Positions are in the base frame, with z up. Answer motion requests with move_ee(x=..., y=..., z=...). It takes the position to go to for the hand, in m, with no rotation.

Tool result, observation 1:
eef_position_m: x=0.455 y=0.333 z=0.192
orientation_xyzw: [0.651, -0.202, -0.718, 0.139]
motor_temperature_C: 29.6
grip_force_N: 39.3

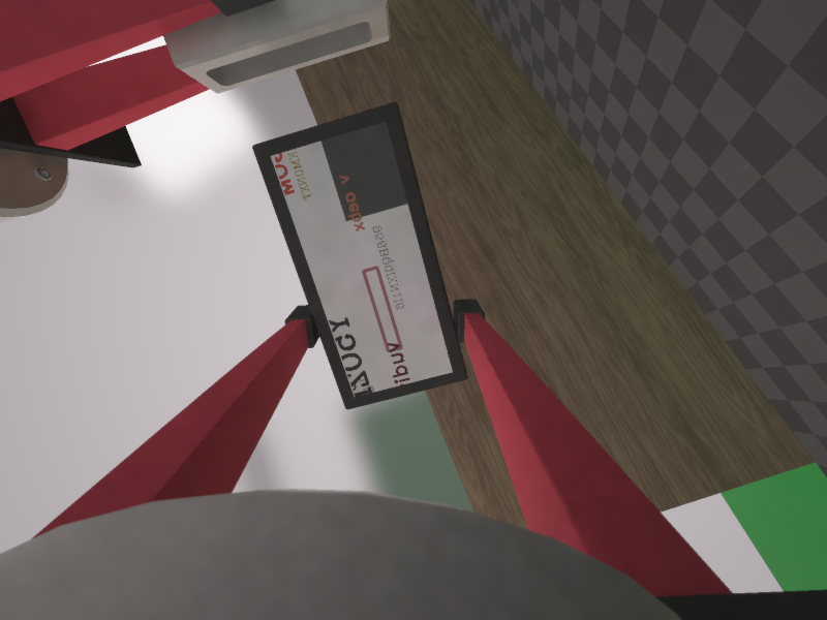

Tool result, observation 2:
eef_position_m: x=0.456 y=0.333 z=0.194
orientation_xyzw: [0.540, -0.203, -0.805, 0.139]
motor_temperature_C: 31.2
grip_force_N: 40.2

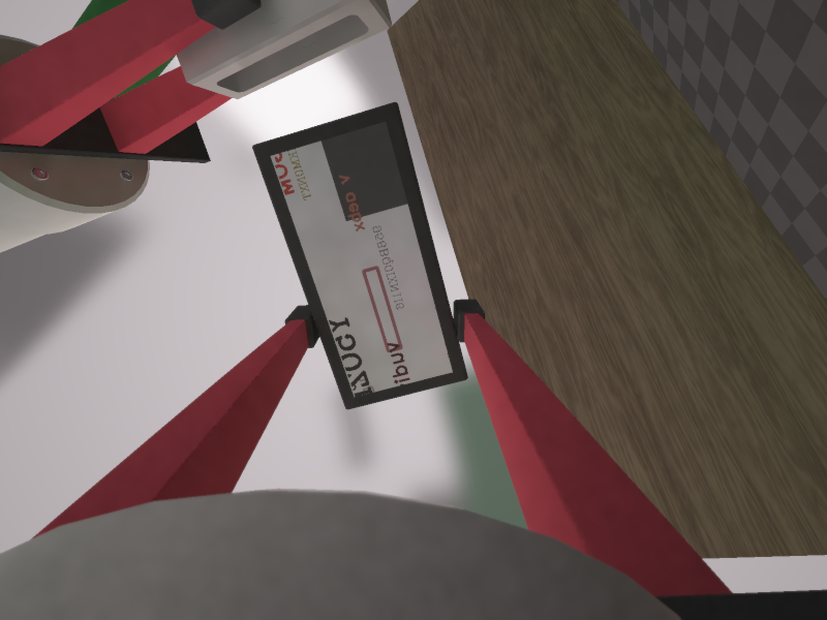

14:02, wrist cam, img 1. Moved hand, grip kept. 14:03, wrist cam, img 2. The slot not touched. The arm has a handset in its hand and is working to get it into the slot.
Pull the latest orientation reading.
[0.540, -0.203, -0.805, 0.139]
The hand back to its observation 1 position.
move_ee(x=0.455, y=0.333, z=0.192)
